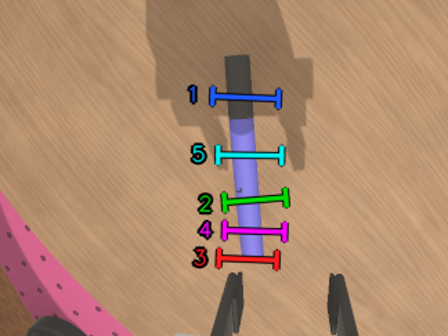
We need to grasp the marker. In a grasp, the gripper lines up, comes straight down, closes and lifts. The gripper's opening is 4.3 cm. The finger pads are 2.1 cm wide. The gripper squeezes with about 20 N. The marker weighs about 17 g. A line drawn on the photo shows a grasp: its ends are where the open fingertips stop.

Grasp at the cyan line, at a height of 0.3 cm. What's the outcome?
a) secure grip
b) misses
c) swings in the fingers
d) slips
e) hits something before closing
a
